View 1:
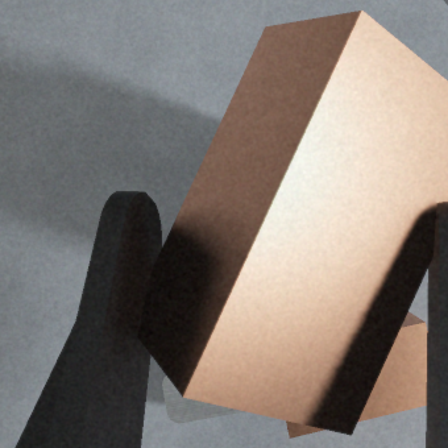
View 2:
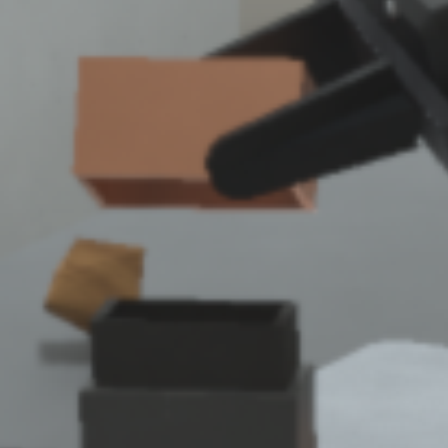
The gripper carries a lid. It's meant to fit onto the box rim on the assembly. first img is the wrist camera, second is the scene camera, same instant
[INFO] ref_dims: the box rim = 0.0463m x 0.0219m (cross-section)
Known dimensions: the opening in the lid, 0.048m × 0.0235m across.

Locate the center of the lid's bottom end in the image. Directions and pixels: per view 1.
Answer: (267, 208)
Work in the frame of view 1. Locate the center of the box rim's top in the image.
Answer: (256, 202)
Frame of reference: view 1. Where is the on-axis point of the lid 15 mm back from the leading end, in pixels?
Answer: (308, 224)
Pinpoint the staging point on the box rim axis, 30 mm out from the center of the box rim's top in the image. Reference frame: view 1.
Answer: (246, 194)
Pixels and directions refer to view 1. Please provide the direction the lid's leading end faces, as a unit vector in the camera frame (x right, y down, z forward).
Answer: [-0.56, -0.24, 0.79]
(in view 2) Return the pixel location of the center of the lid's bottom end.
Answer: (196, 193)
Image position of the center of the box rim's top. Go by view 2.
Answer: (195, 311)
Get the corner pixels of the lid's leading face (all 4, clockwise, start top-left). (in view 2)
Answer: (72, 174), (296, 178), (315, 212), (100, 208)
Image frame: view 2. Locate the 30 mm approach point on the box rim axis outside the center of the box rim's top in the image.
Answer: (189, 188)
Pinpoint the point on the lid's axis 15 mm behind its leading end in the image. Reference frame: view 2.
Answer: (199, 133)
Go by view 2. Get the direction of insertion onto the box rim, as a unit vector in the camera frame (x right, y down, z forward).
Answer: [-0.02, 0.93, 0.36]
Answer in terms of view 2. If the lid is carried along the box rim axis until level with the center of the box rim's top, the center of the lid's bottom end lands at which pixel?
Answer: (201, 306)
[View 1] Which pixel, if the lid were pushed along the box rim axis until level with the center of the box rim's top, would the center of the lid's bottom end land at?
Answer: (271, 213)
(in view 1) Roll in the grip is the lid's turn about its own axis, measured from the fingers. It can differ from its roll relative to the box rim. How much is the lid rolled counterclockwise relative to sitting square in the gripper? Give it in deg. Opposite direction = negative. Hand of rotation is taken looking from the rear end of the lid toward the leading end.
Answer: -28
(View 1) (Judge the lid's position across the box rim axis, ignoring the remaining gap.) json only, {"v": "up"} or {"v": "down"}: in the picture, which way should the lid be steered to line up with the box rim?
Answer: {"v": "up"}
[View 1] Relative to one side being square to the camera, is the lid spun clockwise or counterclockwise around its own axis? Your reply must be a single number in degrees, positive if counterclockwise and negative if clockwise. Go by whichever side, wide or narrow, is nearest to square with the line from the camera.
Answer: -4
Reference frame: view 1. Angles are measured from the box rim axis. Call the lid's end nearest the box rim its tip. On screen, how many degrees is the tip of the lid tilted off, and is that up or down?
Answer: 12°, up
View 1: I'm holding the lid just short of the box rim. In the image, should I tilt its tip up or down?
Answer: Down
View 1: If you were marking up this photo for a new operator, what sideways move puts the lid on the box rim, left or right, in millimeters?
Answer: Left, 3.4 mm
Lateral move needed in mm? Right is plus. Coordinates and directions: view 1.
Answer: -3.4 mm
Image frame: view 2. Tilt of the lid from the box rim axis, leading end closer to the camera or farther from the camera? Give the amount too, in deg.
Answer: 29 degrees closer
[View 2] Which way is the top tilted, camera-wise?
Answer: Away from the camera.
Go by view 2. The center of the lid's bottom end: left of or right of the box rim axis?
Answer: Right
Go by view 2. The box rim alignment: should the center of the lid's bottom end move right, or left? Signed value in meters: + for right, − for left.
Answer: -0.0016
